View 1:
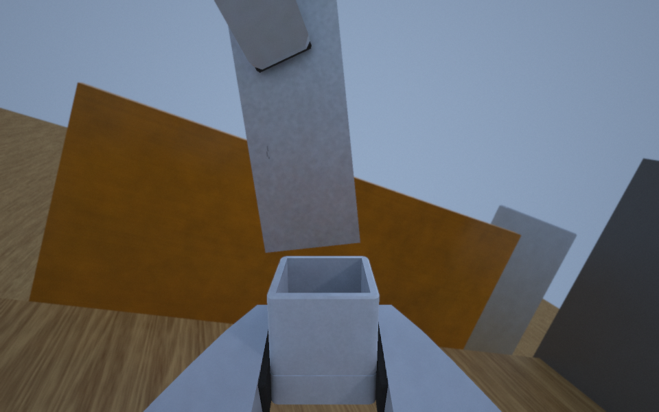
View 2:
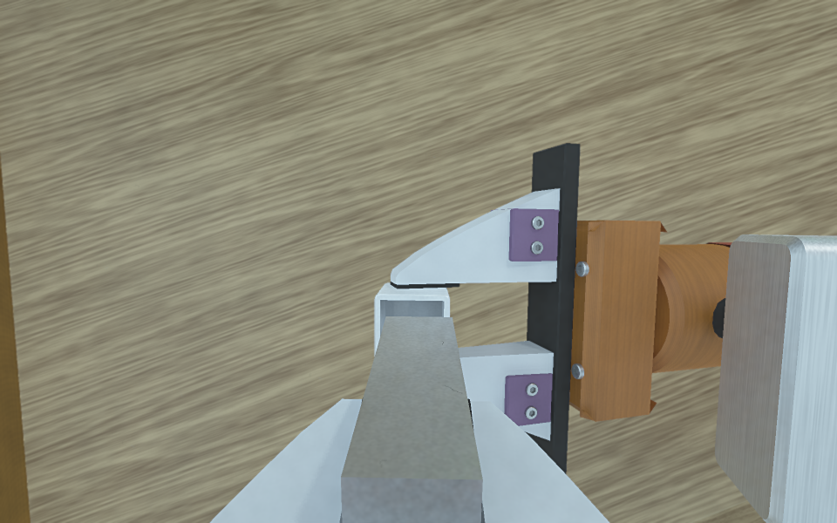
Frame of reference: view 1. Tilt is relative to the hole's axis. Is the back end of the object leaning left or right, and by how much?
Left, 6°
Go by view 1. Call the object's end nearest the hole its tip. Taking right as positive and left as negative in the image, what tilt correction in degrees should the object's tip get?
-6°
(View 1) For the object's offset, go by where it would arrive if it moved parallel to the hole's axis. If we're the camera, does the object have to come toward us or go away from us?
away from us
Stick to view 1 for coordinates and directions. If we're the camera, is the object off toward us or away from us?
toward us
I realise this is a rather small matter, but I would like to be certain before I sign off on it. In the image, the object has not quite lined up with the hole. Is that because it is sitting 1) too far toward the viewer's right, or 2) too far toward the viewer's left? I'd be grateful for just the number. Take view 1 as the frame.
2
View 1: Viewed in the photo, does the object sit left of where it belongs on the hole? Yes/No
Yes
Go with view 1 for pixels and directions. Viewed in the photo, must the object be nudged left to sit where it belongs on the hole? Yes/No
No
